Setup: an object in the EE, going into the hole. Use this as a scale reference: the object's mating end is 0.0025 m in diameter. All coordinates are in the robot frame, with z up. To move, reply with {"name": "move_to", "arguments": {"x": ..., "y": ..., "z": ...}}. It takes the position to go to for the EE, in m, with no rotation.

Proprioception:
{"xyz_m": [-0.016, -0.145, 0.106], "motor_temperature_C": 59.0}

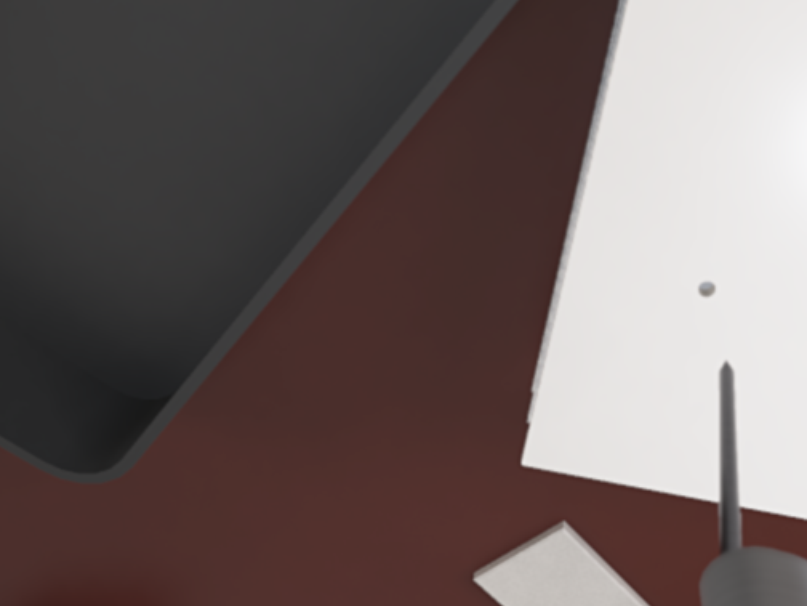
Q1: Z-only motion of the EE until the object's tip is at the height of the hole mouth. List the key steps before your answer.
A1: Now at [-0.016, -0.145, 0.106]
Move by [0.000, 0.000, -0.022]
x: -0.016 + 0.000 = -0.016
y: -0.145 + 0.000 = -0.145
z: 0.106 - 0.022 = 0.084
Final answer: {"name": "move_to", "arguments": {"x": -0.016, "y": -0.145, "z": 0.084}}
